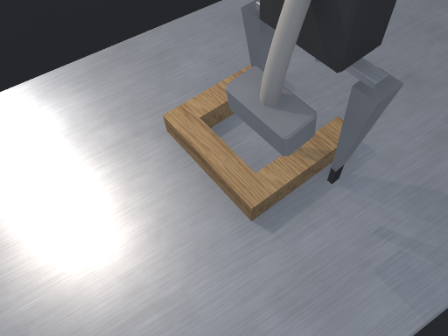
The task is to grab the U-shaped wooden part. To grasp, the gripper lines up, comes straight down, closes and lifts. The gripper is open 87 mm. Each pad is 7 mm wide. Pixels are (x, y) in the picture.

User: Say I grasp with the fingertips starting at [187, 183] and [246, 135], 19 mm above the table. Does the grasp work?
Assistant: Yes.
